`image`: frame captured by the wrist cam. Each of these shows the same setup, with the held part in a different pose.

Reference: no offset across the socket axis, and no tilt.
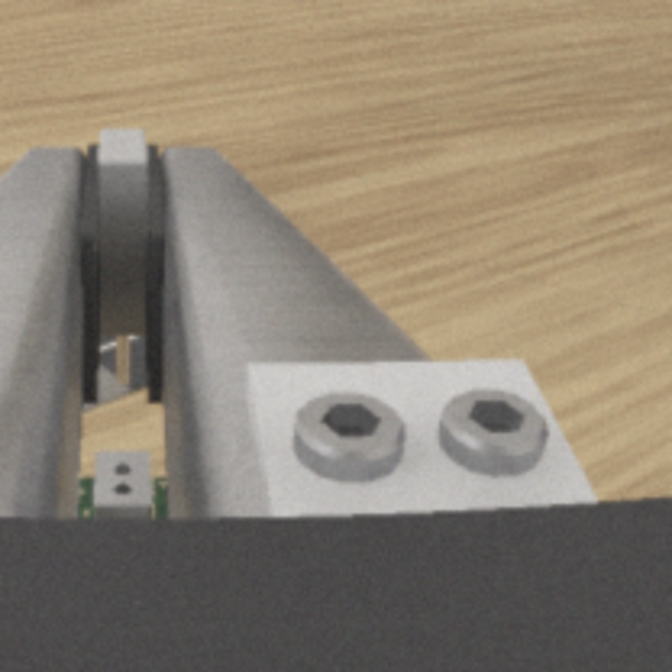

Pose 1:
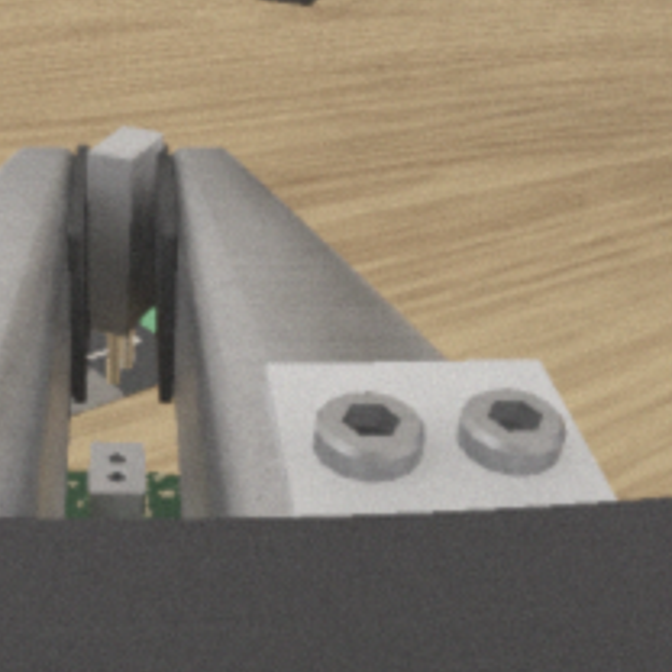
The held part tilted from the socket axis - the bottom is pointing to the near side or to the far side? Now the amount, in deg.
0°
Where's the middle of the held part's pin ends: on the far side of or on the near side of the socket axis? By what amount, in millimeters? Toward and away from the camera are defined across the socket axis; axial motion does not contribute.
3.2 mm to the near side
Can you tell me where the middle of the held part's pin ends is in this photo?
[120, 373]
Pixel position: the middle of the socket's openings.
[117, 466]
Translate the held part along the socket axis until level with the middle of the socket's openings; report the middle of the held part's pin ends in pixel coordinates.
[116, 483]
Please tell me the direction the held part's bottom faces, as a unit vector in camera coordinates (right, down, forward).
[-0.03, 0.90, 0.44]

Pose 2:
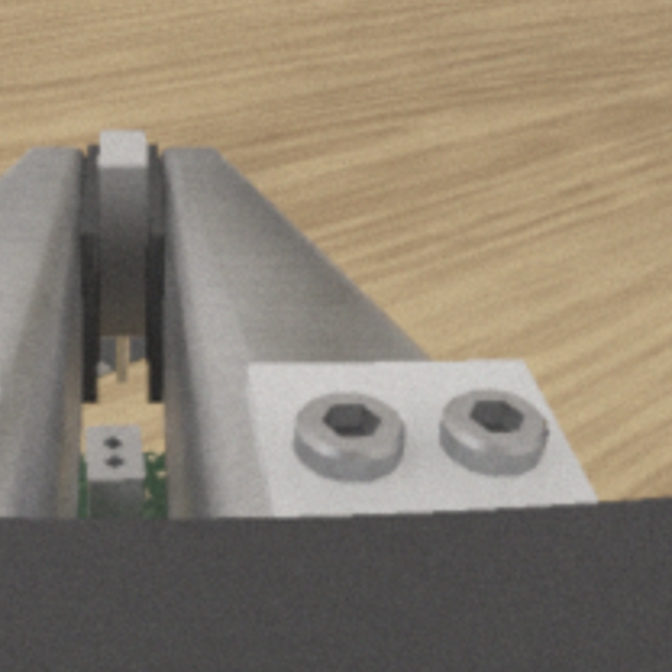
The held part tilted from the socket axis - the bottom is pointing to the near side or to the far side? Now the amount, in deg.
1° to the far side
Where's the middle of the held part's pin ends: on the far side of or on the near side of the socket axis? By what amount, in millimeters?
0.8 mm to the near side
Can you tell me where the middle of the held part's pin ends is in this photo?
[122, 370]
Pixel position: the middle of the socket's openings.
[114, 451]
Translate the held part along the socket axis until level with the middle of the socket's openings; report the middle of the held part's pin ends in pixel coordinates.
[122, 455]
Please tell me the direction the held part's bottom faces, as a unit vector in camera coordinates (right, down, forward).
[0.00, 0.87, 0.50]

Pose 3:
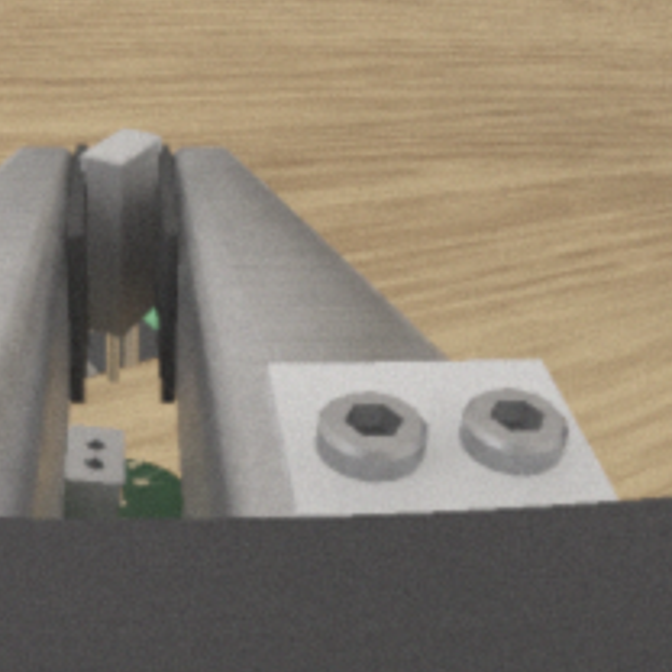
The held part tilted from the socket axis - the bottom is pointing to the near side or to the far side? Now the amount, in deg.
1° to the far side
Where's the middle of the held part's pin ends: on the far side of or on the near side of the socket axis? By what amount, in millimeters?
0.4 mm to the far side
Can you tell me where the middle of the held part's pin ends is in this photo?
[122, 371]
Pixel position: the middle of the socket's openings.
[95, 453]
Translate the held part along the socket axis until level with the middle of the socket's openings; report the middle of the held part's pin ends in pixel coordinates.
[110, 453]
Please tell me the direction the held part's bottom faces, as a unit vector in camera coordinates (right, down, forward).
[0.00, 0.88, 0.48]

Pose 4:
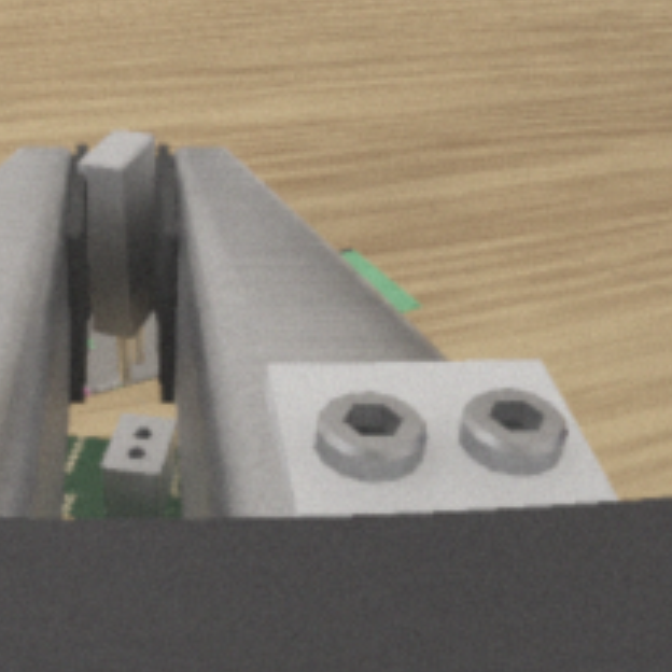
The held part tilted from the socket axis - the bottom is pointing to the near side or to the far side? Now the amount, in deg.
1° to the far side
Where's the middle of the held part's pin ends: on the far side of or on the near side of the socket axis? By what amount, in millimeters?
1.5 mm to the far side
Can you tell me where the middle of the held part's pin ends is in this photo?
[132, 369]
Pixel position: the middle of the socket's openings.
[139, 442]
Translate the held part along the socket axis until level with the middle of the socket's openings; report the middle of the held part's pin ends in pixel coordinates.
[134, 434]
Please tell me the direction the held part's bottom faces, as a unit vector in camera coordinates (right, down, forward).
[0.06, 0.86, 0.50]

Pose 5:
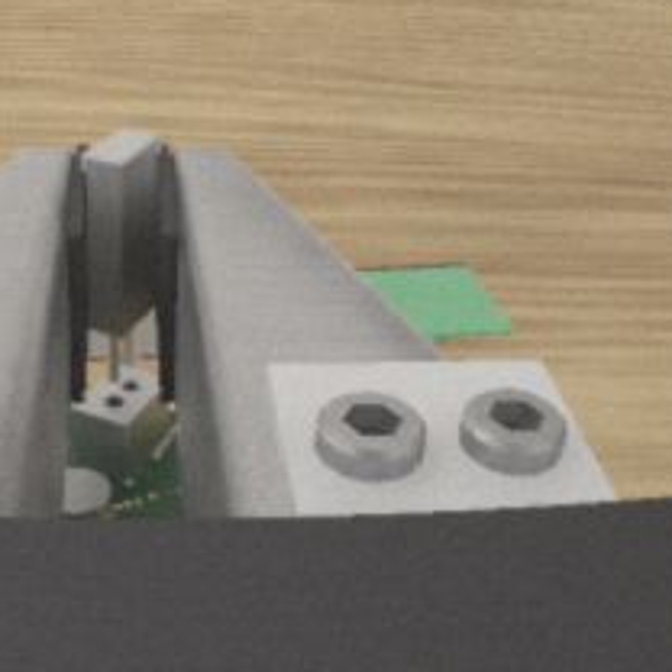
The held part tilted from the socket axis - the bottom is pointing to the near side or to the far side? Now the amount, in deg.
0°
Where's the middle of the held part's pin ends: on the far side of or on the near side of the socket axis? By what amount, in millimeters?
0.0 mm
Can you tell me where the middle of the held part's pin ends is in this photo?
[122, 371]
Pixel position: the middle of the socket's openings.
[122, 393]
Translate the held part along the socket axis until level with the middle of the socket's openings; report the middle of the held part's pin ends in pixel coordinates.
[122, 393]
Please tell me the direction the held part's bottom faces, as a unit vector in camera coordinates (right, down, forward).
[0.00, 0.88, 0.48]
